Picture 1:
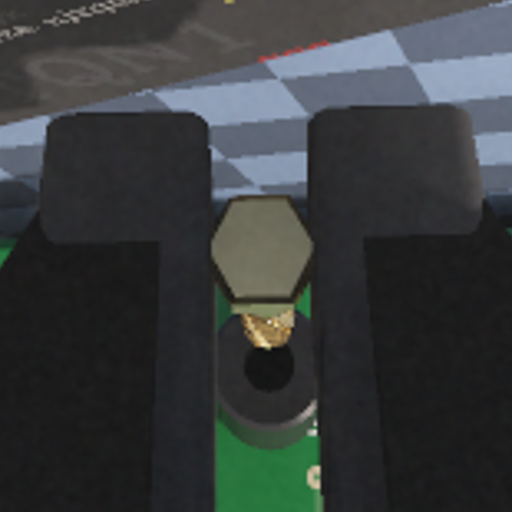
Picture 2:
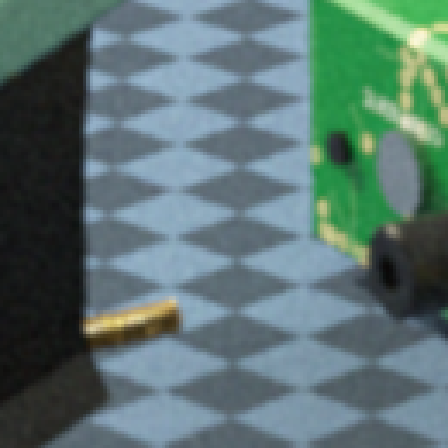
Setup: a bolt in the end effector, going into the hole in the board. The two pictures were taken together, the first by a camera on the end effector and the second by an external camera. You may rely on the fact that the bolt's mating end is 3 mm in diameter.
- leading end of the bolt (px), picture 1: (268, 320)
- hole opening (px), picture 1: (269, 364)
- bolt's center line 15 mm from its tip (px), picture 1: (263, 270)
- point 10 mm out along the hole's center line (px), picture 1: (268, 340)
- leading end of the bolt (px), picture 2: (174, 316)
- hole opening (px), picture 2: (388, 274)
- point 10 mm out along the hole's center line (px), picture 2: (285, 297)
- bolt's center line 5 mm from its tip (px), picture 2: (122, 328)
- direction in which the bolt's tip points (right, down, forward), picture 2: [0.86, -0.26, 0.45]
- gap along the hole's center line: 20.6 mm
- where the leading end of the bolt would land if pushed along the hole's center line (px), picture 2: (388, 268)
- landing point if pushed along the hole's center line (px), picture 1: (269, 373)
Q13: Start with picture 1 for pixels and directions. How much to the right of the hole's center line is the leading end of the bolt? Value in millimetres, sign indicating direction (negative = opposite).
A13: 0.0
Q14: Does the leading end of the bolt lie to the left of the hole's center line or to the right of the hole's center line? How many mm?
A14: 0.0 mm
